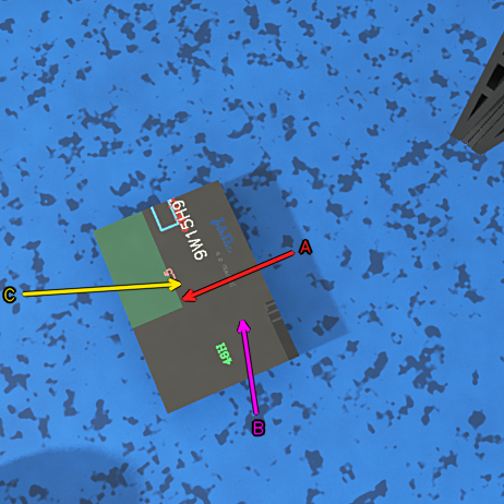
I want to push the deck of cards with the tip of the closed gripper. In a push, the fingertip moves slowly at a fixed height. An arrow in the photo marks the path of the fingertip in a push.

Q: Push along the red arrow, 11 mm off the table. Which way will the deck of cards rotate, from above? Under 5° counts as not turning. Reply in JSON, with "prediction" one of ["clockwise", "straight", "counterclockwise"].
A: {"prediction": "straight"}
